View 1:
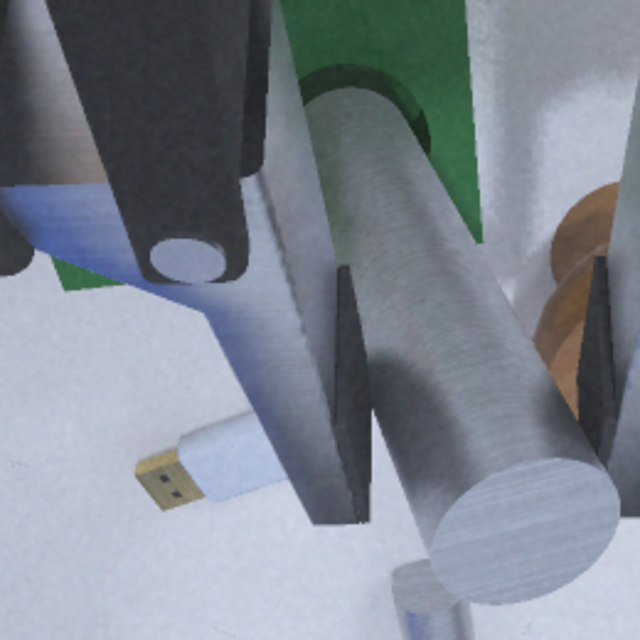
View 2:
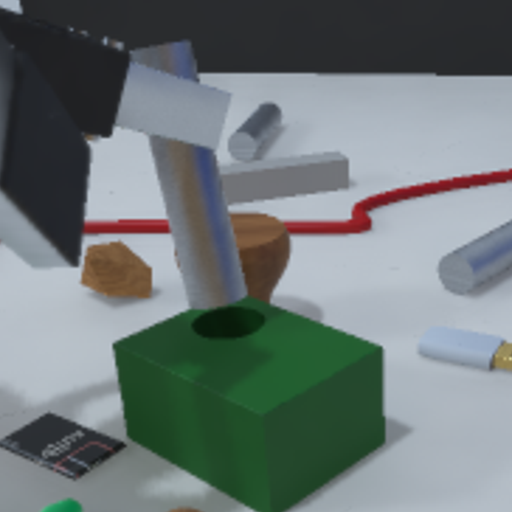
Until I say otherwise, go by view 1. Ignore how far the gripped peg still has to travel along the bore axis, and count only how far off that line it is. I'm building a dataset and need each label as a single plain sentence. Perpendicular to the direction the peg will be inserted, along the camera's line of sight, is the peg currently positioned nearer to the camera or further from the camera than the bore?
It is positioned nearer to the camera.
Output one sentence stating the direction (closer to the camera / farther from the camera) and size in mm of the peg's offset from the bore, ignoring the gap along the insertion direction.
The peg is 3.0 mm closer to the camera.
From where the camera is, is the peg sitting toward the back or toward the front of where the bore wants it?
front
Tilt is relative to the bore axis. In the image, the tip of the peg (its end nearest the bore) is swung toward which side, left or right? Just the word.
left
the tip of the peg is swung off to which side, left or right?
left
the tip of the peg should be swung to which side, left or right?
right
